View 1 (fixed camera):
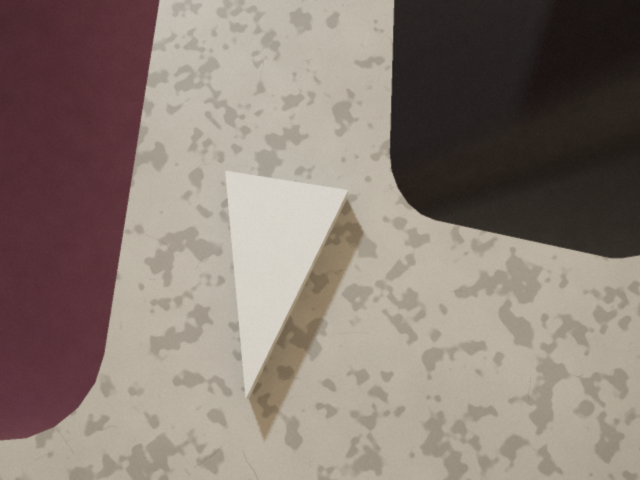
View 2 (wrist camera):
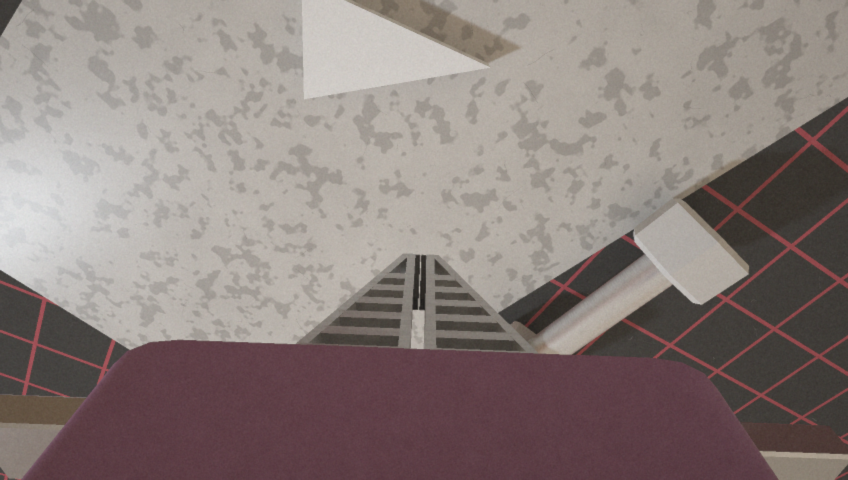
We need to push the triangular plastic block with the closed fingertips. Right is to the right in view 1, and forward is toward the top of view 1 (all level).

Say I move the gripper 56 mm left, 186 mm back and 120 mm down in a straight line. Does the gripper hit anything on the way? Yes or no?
No
